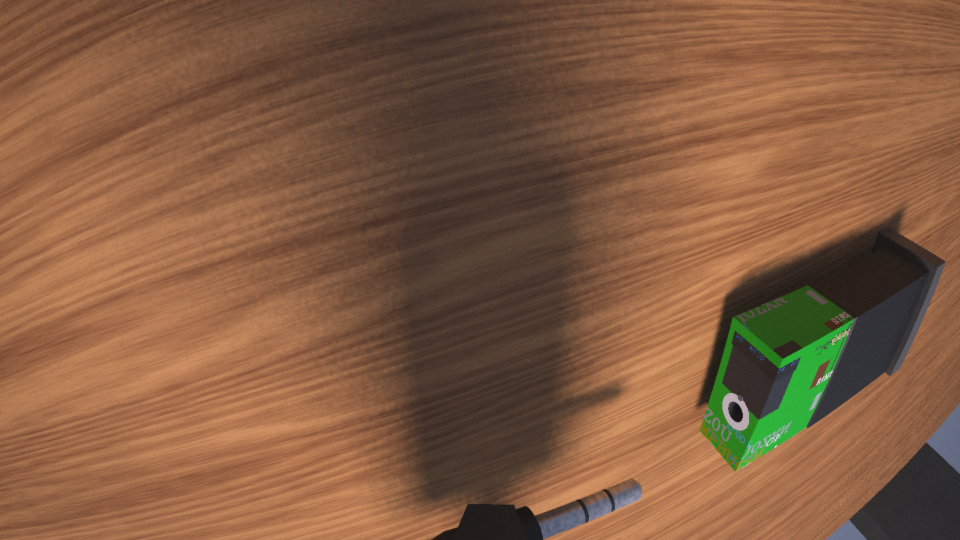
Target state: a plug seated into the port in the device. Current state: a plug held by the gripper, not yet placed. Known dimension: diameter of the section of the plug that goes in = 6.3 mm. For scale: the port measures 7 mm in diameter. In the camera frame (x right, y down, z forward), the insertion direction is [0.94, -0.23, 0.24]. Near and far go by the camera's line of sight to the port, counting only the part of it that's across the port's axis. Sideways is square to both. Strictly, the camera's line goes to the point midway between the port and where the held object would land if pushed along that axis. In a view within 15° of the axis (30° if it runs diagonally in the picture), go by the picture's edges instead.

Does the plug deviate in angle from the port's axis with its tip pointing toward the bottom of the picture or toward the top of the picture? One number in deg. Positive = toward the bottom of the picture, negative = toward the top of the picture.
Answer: 1

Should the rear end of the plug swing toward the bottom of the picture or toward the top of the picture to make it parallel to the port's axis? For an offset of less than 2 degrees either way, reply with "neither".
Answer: neither

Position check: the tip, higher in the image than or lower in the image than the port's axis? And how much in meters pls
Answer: lower, 0.007 m

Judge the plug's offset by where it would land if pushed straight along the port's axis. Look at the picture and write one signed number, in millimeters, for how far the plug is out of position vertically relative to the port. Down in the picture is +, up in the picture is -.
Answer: +7 mm

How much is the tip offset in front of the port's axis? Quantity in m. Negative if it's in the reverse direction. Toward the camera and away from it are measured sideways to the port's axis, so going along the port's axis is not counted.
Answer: 0.005

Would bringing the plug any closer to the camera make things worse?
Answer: Yes

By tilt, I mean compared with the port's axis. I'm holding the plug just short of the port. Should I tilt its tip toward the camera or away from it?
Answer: Toward the camera.

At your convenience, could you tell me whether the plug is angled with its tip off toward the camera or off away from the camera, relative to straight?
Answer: Away

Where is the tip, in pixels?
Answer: (637,487)

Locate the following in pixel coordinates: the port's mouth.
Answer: (735,411)

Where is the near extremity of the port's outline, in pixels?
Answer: (741,408)

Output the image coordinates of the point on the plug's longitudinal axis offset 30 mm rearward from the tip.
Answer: (533,529)

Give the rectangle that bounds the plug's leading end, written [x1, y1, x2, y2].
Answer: [632, 480, 642, 495]

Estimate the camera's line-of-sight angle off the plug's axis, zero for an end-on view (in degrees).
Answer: 62 degrees

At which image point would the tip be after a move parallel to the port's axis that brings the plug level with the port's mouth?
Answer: (754,427)

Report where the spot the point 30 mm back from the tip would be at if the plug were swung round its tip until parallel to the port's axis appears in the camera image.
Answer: (531,531)

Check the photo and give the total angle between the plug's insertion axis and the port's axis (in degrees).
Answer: 5 degrees
